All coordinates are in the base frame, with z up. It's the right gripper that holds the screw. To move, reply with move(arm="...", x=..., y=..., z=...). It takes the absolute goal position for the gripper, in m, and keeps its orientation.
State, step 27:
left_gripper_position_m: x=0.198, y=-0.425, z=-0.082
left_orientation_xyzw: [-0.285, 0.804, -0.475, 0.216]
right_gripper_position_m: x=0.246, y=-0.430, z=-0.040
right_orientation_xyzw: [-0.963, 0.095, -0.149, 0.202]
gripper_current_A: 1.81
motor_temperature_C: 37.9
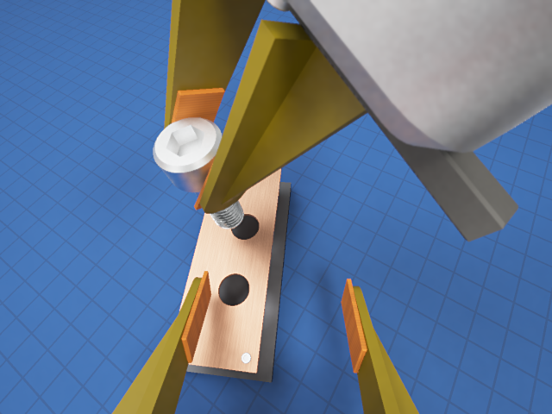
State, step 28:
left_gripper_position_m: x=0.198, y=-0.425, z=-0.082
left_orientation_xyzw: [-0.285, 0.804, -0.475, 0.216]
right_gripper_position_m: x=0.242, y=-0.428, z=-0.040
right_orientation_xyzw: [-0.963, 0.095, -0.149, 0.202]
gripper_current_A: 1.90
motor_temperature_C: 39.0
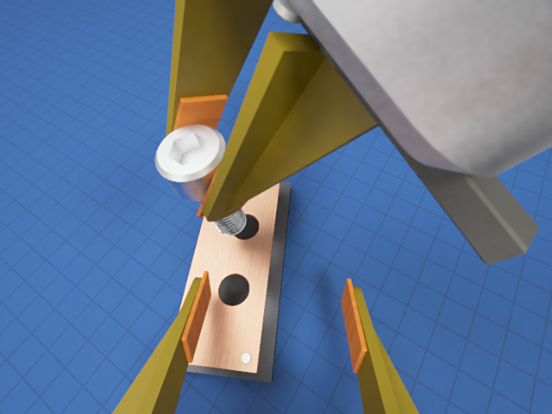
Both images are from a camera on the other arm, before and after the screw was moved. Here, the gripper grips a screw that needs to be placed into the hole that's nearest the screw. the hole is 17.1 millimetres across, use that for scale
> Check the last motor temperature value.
39.0 C

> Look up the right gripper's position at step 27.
x=0.246, y=-0.430, z=-0.040
